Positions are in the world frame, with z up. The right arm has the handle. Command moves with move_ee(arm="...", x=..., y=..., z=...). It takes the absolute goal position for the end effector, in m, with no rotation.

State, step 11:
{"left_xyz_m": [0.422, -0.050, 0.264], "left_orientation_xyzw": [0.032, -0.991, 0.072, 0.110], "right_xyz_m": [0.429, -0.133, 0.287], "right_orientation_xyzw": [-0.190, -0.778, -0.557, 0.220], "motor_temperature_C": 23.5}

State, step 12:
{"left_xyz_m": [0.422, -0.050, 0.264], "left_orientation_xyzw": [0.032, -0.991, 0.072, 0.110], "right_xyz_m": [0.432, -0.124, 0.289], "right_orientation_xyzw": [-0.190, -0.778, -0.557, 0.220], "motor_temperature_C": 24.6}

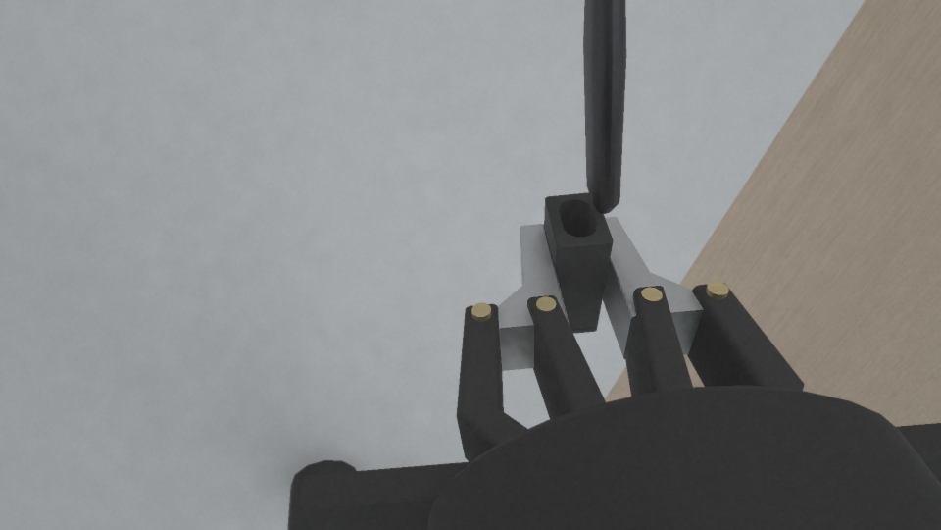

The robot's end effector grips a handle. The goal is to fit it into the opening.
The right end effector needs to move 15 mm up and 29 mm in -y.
move_ee(arm="right", x=0.432, y=-0.153, z=0.304)

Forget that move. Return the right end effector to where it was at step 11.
move_ee(arm="right", x=0.429, y=-0.133, z=0.287)
